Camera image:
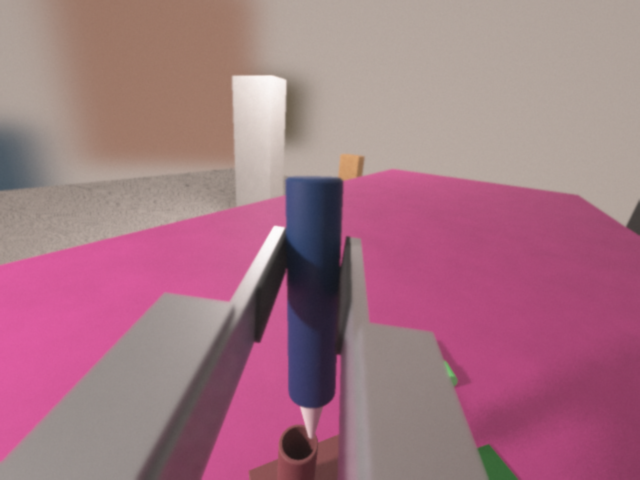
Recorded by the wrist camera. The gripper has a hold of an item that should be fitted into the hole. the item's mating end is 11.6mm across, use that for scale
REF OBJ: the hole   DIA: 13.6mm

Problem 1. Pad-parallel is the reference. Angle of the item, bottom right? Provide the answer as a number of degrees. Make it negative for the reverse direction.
6

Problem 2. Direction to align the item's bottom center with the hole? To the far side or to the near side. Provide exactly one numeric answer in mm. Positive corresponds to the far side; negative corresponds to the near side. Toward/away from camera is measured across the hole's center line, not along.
1

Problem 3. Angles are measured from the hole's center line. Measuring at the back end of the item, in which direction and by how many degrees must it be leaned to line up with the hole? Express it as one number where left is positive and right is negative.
-4°

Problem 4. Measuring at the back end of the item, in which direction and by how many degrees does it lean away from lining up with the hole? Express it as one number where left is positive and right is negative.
+4°

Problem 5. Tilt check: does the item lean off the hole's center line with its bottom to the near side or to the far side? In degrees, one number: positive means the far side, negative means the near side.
-6

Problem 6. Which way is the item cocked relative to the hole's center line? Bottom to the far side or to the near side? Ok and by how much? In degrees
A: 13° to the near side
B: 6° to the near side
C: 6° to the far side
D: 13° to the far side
B
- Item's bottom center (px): [311, 435]
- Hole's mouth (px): [298, 442]
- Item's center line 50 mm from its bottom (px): [312, 324]
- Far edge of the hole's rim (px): [300, 426]
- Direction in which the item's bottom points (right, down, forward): [-0.02, 0.96, 0.27]
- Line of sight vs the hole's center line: 34°
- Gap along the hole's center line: 6 mm
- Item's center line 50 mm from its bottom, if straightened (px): [321, 334]
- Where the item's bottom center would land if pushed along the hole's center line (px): [310, 445]
